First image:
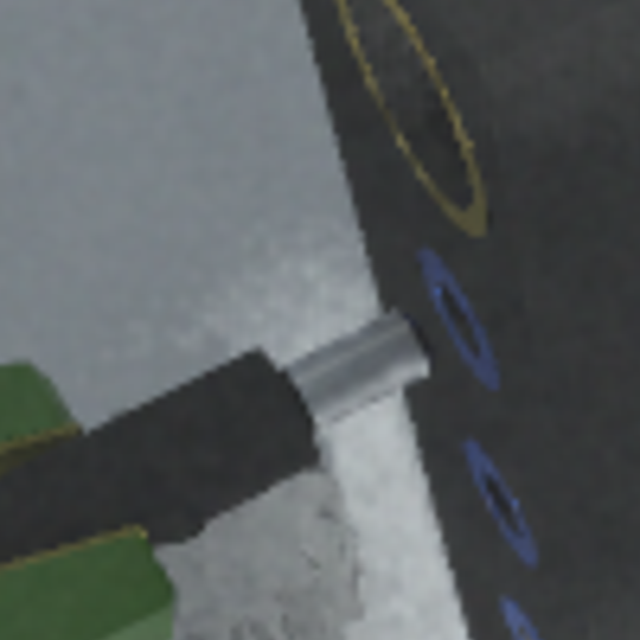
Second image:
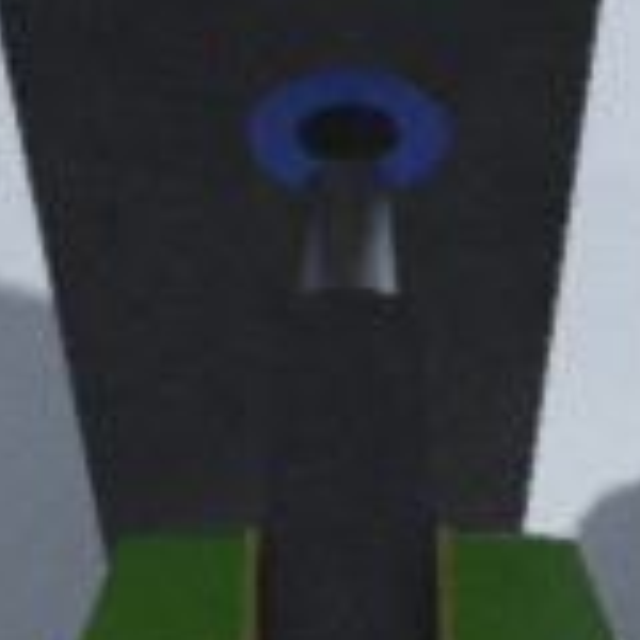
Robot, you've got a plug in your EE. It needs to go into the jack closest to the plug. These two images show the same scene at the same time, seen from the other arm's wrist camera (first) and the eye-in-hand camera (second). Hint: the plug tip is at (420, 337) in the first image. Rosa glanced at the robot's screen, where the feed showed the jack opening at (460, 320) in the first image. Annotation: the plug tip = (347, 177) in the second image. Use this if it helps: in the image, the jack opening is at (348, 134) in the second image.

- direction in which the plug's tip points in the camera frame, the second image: [0.00, -0.91, 0.41]
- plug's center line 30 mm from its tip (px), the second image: (347, 631)
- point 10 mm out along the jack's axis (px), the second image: (348, 274)
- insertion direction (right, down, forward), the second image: [0.00, -0.91, 0.41]

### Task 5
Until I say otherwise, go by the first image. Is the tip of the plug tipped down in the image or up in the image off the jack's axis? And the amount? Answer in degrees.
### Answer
0.0 deg
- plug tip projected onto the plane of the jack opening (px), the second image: (347, 132)

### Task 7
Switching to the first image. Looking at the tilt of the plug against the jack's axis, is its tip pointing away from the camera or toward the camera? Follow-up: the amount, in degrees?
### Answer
toward, 0.1 deg
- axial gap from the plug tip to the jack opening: 3 mm
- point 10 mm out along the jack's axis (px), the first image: (341, 380)
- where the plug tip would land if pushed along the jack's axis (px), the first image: (459, 317)
